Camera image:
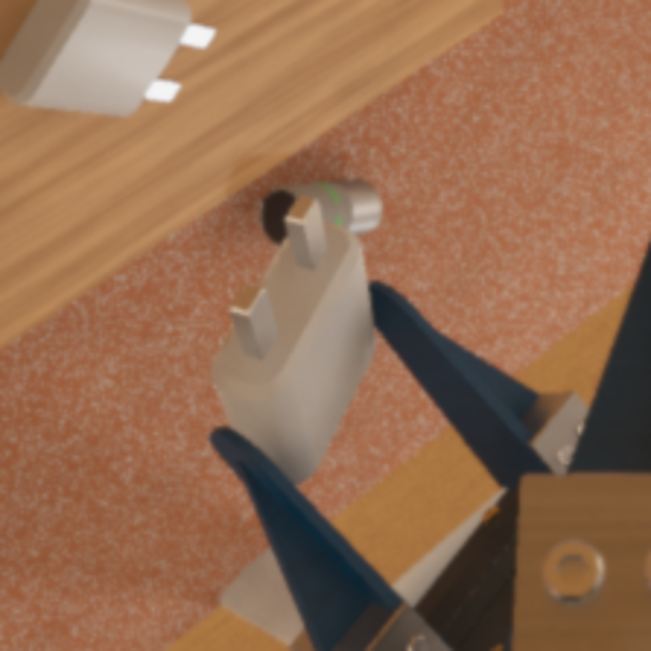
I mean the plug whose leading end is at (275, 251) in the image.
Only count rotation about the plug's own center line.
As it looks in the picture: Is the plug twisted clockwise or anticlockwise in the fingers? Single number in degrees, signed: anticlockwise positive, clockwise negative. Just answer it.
+18
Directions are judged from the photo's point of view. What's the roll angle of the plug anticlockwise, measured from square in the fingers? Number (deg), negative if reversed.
+18
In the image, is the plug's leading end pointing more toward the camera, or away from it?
toward
